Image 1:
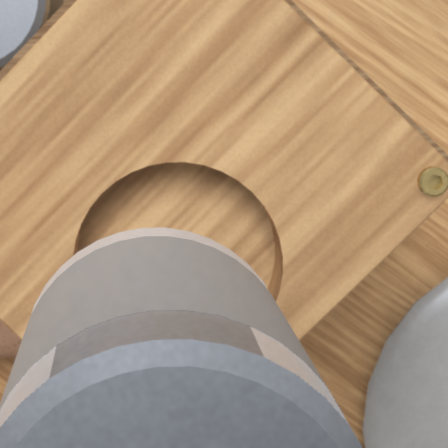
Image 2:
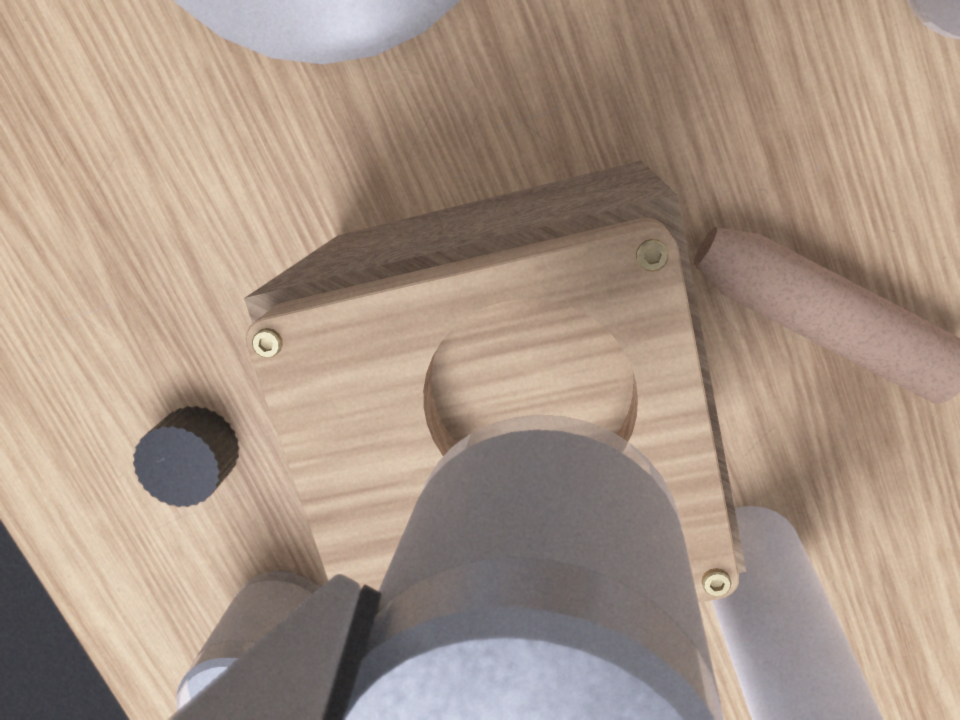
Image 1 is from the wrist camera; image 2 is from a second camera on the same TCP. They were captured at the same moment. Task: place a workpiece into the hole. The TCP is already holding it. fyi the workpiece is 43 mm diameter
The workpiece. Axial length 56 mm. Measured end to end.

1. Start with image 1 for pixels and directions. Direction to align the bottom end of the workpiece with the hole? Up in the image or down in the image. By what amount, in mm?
1 mm up
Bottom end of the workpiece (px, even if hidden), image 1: (154, 352)
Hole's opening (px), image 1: (177, 266)
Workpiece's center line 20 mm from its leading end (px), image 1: (160, 403)
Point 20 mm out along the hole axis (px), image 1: (180, 291)
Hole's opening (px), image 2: (529, 403)
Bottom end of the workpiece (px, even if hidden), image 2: (546, 533)
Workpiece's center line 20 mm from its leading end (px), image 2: (539, 602)
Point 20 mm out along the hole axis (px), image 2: (525, 439)
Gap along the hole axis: 53 mm
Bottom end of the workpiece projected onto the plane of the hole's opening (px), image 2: (550, 412)
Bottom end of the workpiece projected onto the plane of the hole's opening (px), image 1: (154, 268)
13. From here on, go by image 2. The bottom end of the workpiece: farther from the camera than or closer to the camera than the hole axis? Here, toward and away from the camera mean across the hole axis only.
Farther
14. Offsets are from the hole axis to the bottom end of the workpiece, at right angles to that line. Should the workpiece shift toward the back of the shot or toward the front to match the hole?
Toward the front
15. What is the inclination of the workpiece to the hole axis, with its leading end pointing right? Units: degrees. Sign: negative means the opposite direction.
2
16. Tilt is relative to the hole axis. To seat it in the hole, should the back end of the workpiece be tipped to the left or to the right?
right
